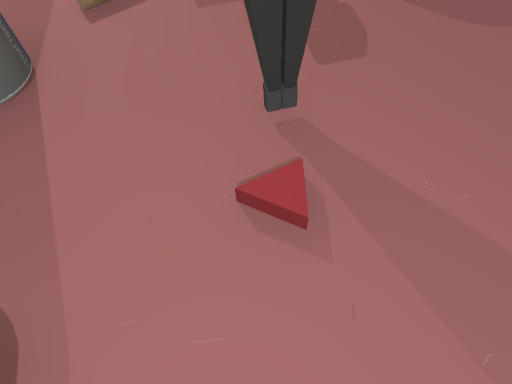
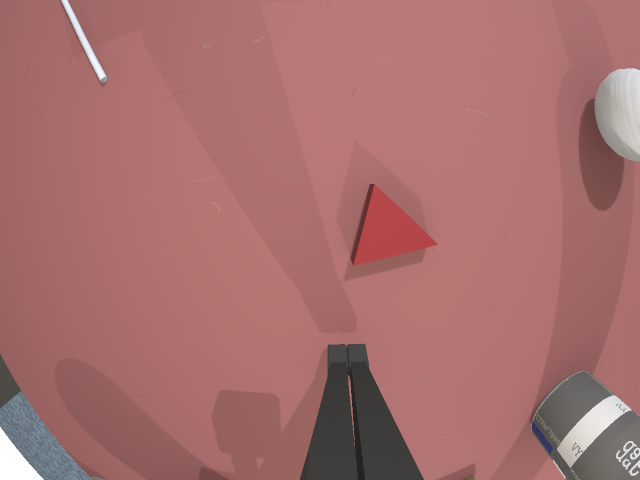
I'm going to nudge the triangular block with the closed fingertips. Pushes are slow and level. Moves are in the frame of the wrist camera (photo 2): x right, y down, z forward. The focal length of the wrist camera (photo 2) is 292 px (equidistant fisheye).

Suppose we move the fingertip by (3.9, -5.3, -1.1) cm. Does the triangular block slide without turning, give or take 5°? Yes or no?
No

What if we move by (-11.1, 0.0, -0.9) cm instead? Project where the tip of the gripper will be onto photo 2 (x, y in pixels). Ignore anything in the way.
(130, 340)

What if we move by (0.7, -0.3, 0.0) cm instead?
(361, 344)

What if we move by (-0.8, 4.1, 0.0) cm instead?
(328, 419)

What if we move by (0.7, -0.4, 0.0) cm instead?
(361, 341)

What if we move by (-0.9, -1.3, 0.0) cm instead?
(327, 324)
